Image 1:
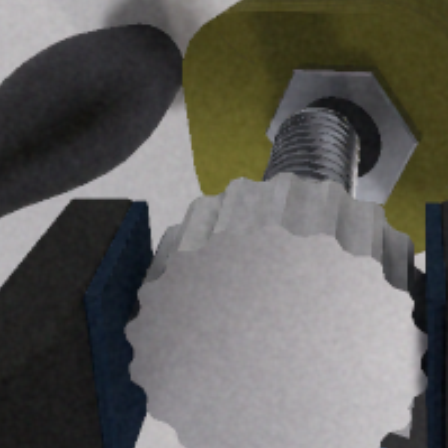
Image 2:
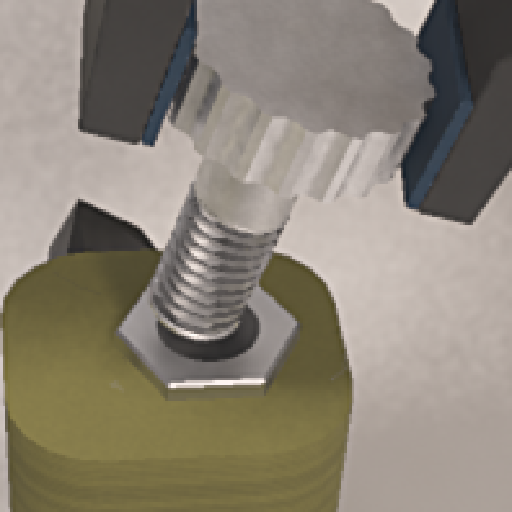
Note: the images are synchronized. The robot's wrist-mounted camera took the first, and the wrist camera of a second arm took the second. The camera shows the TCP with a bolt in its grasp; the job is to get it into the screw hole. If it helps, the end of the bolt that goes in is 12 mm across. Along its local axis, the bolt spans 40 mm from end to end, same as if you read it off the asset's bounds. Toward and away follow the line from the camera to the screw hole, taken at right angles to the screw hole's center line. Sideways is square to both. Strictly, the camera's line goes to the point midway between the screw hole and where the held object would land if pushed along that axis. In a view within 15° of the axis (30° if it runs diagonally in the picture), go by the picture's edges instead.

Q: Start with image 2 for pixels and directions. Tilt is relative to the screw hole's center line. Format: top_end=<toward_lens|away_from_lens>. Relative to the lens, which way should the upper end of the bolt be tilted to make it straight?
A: top_end=away_from_lens

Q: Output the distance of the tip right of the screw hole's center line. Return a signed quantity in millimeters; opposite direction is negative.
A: -2

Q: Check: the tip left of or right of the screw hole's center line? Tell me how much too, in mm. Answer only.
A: 2 mm left

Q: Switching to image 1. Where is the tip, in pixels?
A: [317, 143]

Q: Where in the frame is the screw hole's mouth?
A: [338, 138]

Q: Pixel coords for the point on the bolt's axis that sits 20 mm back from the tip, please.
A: [300, 230]

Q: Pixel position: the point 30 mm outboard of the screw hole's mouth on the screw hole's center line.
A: [243, 259]

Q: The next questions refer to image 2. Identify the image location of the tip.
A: [192, 307]

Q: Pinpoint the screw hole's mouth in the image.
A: [208, 326]

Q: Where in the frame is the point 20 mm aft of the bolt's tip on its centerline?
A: [246, 185]

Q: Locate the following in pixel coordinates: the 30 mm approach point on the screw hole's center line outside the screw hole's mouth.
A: [219, 124]

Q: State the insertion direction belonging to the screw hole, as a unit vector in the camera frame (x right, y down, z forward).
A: [-0.02, 0.67, 0.74]

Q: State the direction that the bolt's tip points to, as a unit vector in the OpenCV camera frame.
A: [-0.29, 0.61, 0.74]

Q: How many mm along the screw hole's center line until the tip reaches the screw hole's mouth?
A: 3 mm

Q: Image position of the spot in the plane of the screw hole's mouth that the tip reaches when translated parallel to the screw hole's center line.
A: [191, 324]

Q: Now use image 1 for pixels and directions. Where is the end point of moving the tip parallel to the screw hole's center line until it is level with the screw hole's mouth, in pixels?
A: [324, 135]

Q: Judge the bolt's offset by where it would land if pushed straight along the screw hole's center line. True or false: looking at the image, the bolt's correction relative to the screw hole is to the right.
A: True

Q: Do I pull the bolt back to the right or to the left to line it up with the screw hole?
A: right
